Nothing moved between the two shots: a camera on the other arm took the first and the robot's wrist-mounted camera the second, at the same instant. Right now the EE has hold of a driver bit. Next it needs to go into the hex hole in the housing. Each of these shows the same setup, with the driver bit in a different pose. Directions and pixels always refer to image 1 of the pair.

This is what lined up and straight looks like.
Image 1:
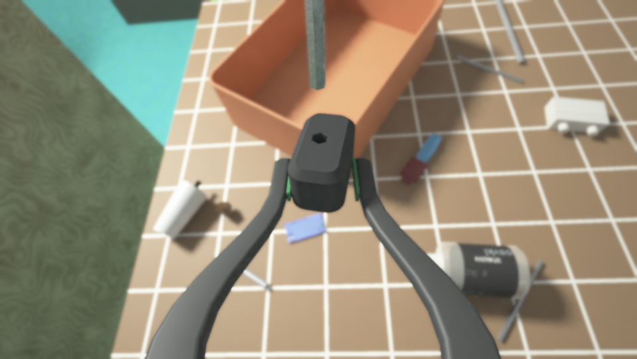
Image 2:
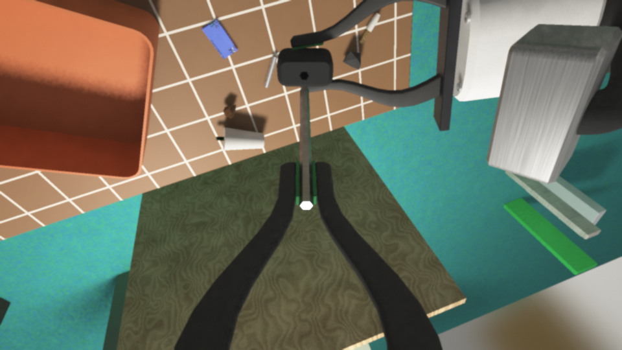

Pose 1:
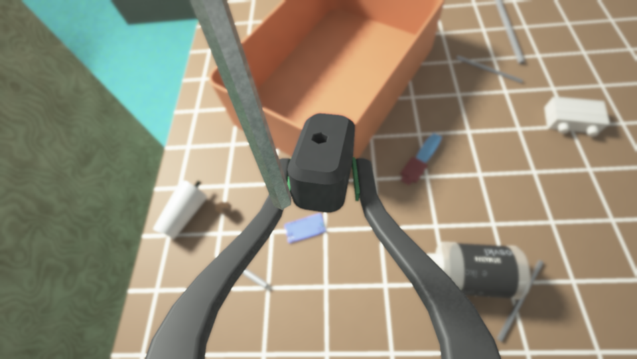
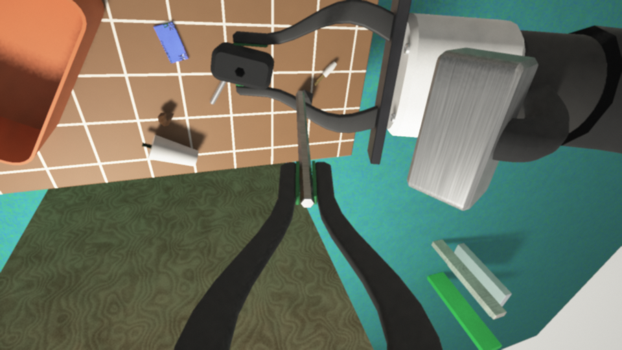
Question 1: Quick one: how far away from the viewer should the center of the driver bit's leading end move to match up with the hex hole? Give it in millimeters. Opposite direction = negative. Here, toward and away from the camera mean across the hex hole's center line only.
30.3
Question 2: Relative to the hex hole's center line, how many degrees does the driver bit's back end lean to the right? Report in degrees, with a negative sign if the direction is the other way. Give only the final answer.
-6.2
